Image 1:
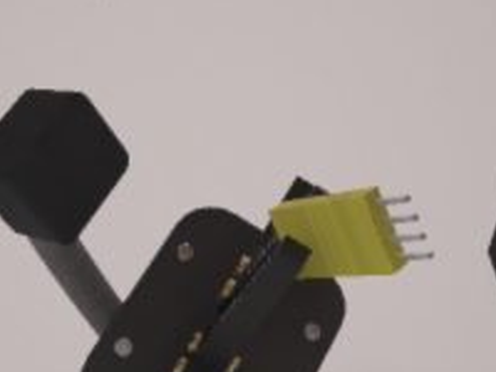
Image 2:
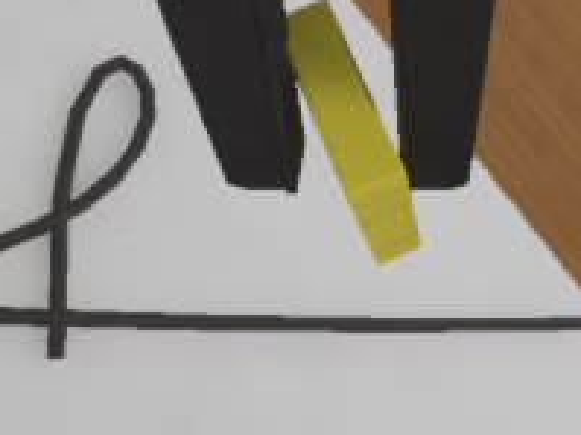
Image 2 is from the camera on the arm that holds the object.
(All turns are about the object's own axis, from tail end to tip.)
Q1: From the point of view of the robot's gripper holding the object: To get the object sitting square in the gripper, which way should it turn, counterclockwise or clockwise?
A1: clockwise
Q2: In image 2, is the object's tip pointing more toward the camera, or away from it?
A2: away
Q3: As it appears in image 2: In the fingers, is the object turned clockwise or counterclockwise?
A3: counterclockwise
